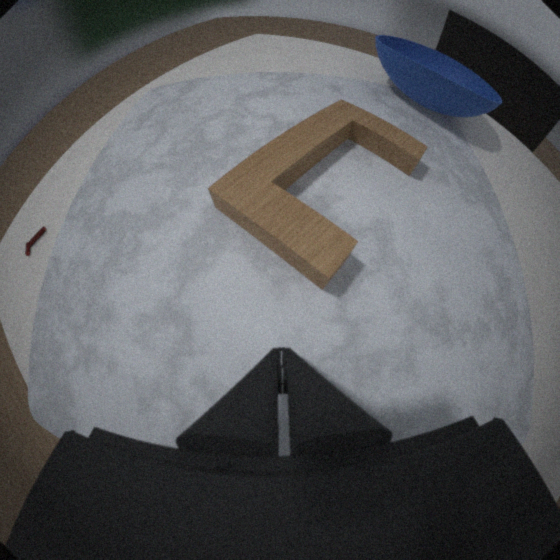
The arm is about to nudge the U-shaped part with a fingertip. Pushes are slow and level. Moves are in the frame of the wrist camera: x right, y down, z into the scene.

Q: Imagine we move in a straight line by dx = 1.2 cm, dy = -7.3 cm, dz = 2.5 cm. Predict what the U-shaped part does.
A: It slides along with almost no turn.
